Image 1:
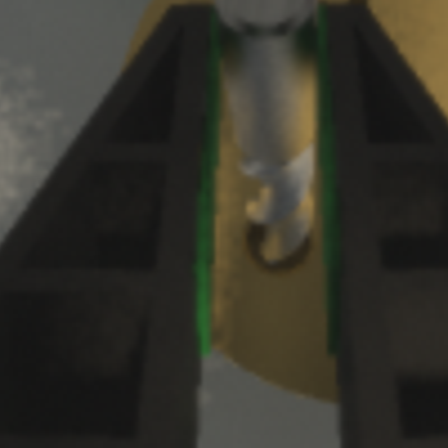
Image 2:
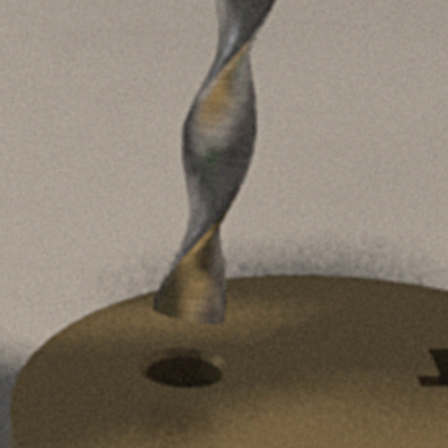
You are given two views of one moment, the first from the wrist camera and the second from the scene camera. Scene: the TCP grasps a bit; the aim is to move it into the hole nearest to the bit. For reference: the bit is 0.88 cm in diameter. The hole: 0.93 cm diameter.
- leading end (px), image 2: (188, 315)
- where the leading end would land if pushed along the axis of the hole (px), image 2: (185, 368)
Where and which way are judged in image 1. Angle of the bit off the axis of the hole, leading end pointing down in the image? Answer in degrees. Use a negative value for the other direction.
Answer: 7
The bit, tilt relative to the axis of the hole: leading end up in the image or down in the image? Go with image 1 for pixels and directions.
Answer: down
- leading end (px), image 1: (281, 233)
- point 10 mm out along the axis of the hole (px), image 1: (279, 230)
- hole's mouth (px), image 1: (279, 238)
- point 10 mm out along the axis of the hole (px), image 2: (188, 292)
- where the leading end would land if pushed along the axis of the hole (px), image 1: (280, 238)
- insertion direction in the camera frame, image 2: [-0.08, 0.93, 0.37]
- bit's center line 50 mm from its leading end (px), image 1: (274, 126)
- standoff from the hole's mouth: 7.1 mm
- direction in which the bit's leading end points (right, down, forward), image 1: [0.02, 0.37, 0.93]
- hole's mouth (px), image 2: (184, 367)
